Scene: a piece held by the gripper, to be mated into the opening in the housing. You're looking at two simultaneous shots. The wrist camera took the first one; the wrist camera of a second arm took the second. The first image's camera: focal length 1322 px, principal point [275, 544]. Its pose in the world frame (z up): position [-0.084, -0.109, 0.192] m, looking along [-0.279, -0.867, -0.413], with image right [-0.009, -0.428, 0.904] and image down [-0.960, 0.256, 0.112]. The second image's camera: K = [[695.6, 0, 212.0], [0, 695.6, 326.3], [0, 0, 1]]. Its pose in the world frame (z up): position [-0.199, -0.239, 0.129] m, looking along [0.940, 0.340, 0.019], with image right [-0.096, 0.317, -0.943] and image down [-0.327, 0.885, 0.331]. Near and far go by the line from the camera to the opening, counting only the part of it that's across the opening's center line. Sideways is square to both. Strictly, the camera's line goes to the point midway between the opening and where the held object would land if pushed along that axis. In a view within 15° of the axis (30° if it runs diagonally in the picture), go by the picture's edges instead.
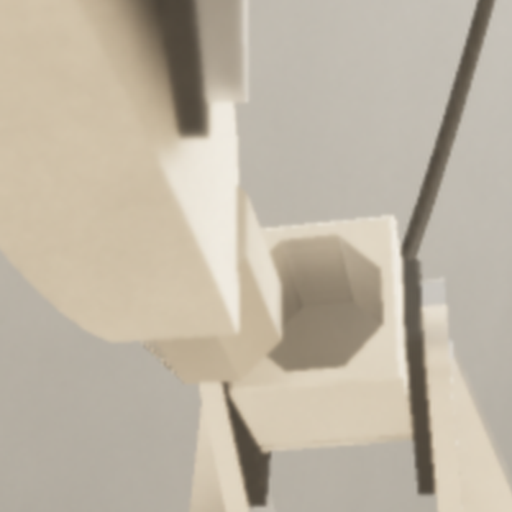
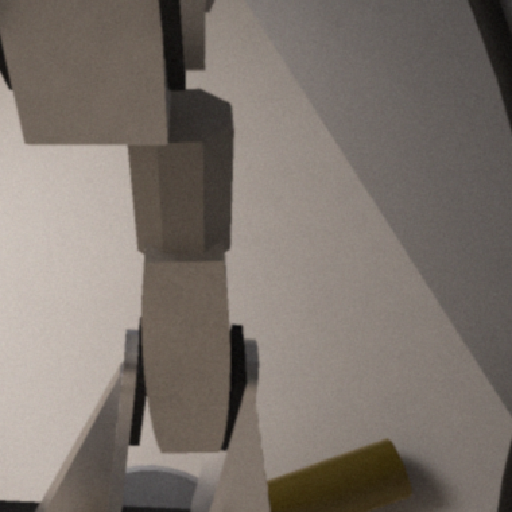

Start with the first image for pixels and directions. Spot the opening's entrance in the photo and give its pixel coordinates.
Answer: [311, 302]
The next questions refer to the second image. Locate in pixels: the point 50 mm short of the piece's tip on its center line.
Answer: [188, 352]
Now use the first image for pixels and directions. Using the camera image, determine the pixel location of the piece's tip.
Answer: [214, 319]
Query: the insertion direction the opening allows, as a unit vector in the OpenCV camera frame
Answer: [0.15, 0.21, 0.97]
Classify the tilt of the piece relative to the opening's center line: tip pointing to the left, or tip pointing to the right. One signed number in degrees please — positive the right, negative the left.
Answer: 0
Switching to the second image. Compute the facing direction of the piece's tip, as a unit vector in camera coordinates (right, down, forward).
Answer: [0.00, -0.68, -0.74]
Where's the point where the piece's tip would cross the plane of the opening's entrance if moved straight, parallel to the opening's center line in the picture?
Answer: [180, 113]
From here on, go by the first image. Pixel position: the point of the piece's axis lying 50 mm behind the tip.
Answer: [75, 51]
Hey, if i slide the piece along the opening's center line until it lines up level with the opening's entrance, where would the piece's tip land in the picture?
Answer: [214, 320]
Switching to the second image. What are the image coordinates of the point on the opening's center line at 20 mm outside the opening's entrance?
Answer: [117, 223]
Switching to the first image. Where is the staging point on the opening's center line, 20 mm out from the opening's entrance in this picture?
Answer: [285, 217]
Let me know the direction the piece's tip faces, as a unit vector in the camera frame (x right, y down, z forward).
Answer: [0.15, 0.21, 0.97]
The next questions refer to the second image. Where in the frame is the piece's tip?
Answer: [180, 114]
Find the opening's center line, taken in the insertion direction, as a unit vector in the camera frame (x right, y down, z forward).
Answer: [0.00, -0.68, -0.74]
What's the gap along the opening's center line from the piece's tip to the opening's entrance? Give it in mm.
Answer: 0 mm
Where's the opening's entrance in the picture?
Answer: [103, 109]
